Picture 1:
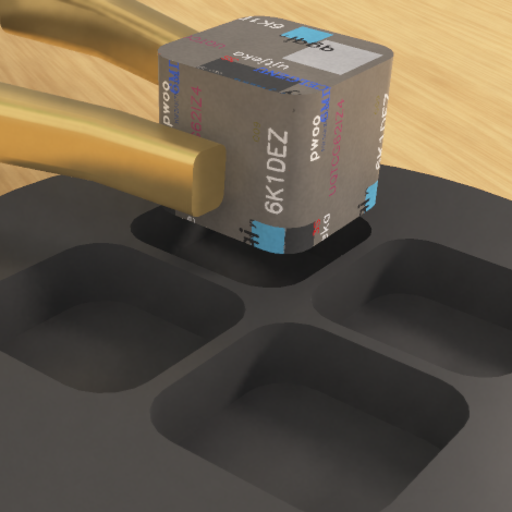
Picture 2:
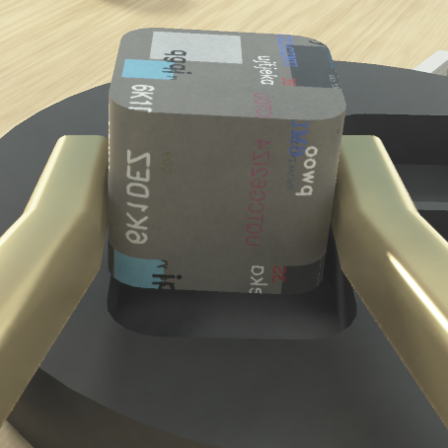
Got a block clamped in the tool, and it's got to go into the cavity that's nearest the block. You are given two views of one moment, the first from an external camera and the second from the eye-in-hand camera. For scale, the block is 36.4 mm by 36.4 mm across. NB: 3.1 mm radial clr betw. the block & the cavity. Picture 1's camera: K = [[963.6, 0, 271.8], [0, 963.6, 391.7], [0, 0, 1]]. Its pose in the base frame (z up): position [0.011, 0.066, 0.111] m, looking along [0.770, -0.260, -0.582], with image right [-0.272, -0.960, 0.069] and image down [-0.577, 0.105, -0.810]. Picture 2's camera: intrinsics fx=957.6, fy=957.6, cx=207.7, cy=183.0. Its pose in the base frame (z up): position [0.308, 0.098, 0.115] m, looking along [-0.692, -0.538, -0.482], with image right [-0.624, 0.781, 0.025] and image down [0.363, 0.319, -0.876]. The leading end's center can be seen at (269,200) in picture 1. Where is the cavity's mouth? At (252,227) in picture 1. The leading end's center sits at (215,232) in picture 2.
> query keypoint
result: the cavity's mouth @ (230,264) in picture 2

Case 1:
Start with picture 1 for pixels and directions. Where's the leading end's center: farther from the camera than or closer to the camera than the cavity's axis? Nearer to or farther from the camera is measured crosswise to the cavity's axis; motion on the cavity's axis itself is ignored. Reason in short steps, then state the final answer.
Picture 1: leading end at (269,200), cavity at (252,227)
Picture 2: leading end at (215,232), cavity at (230,264)
Let g be the gap along the axis, d the offset away from picture 1's camera, and s the offset to the right in picture 1
s ≈ 3.2 mm
In picture 1 it looks 5.7 mm out along the axis: 0.9 g + 0.44 d = 5.7
In picture 2 it looks -3.0 mm across the axis (right is positive): -0.8 d - 0.6 s = -3.0
Solving: g = 5.7 mm, d = 1.4 mm
Answer: Farther

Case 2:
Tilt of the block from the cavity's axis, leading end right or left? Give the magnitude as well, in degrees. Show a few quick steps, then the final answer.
Leading end at (269,200)
30 mm back along its center line: (277,58)
If it were straight, that would be at (280,57)
The difference has a component of 2.8 px left
At about 5.16 px/mm, that's 2.8 / 5.16 = 0.5 mm
Its top leans asin(0.5 / 30) = 1° that way, so its leading end points right
Answer: Right, 1°

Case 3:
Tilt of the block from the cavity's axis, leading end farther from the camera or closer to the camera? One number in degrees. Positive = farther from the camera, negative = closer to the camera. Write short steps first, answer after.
If it were straight, the block would be seen about 66° from end-on
It's seen about 64° from end-on
Its top leans 66 - 64 = 2° closer to the camera, so its leading end points farther from the camera
Answer: 2

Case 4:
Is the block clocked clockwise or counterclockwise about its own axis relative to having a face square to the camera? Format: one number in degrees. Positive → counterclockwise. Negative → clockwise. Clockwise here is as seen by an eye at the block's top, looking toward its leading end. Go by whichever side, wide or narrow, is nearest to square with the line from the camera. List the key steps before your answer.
Across its leading end, its midline runs from (202,176) to (342,227)
Square to the camera, that would run from (183,196) to (355,205)
So it's rolled about 34° clockwise
Answer: -34

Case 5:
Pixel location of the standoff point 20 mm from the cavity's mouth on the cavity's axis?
(258,137)

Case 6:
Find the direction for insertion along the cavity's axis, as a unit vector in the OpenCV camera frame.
[-0.07, 0.81, 0.58]

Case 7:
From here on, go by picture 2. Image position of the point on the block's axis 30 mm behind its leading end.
(226,77)

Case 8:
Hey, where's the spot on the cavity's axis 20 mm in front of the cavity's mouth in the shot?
(234,167)

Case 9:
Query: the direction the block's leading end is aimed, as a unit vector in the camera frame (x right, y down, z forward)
[-0.06, 0.87, 0.48]

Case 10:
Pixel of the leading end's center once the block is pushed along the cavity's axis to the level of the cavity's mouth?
(214,258)

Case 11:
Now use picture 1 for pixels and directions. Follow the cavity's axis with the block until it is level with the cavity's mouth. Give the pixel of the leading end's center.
(267,225)

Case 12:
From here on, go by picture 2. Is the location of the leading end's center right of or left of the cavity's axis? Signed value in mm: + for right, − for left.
-3.0

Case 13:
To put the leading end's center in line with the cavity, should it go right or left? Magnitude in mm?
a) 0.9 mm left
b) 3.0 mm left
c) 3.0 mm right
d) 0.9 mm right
c
